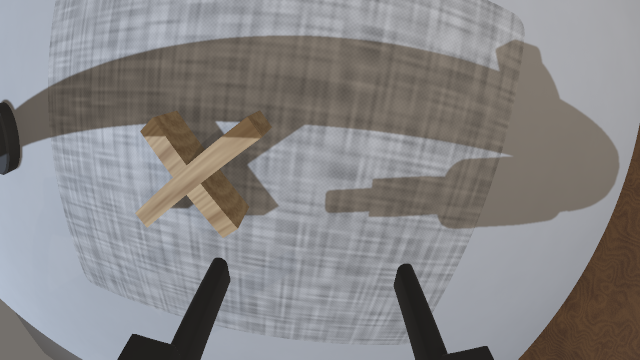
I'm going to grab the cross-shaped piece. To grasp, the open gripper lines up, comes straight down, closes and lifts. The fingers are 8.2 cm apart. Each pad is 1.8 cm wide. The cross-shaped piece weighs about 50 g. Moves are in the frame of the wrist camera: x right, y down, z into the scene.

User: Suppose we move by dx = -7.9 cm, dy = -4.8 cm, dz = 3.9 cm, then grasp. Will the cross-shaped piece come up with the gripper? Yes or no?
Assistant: Yes

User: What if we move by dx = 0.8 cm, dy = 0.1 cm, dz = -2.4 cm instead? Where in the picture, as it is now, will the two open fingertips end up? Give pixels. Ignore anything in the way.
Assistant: [229, 292] and [427, 295]

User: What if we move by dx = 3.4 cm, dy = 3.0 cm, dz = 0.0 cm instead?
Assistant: [298, 327] and [448, 320]
